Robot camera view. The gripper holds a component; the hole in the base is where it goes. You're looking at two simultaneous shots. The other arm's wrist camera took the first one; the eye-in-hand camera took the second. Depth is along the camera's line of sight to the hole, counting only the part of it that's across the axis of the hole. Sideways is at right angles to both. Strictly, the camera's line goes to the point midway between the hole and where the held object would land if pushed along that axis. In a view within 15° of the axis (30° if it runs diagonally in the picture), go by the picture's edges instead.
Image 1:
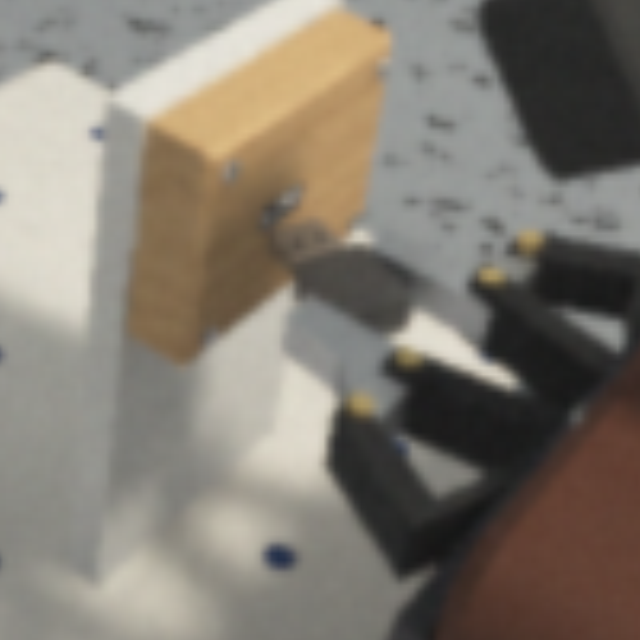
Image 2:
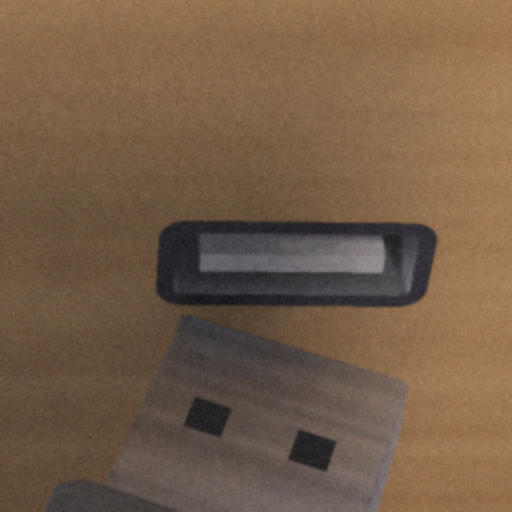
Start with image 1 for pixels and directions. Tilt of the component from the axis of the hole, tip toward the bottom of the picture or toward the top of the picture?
Up

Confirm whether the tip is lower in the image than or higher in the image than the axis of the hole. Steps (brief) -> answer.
Tip at (292, 233), hole at (281, 207)
Gap along the axis ≈ 3.4 mm
Pushed straight in, it lands at (278, 225)
Its miss has a component of 17.3 px toward the bottom of the picture
Scale that way ≈ 5.09 px/mm
Offset = 17.3 / 5.09 = 3.4 mm
=> Lower

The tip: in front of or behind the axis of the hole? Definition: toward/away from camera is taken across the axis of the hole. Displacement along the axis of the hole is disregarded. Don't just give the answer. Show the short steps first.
Image 1: tip at (292, 233), hole at (281, 207)
Image 2: tip at (291, 371), hole at (295, 264)
Let g be the gap along the axis, d the offset away from image 1's camera, and s the offset downward in image 1
s ≈ 3.4 mm
In image 1 it looks 4.2 mm out along the axis: 0.91 g + 0.42 d = 4.2
In image 2 it looks -0.8 mm across the axis (right is positive): 0.65 d - 0.76 s = -0.8
Solving: g = 3.3 mm, d = 2.7 mm
=> Behind

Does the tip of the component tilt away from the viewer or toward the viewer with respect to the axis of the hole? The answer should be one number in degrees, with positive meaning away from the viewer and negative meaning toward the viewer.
+17

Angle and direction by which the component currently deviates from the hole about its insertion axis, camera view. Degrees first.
2° counterclockwise
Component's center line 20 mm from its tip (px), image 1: (349, 292)
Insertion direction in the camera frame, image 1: [-0.79, -0.36, 0.49]
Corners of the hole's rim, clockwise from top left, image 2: (176, 232), (421, 234), (408, 295), (172, 293)
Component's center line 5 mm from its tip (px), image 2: (261, 450)
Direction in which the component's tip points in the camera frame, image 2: [0.35, -0.56, 0.75]
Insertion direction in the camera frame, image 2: [-0.01, -0.62, 0.78]
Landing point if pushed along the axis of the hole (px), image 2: (285, 317)

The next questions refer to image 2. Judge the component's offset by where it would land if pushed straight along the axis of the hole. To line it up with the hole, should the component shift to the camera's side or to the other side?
the camera's side

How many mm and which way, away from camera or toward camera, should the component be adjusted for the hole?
4.3 mm toward the camera.

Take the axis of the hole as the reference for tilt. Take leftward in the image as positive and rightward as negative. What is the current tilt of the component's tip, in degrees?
-21°

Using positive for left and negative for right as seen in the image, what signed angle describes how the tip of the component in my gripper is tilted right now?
-21°

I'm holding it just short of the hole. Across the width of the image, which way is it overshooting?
To the left.
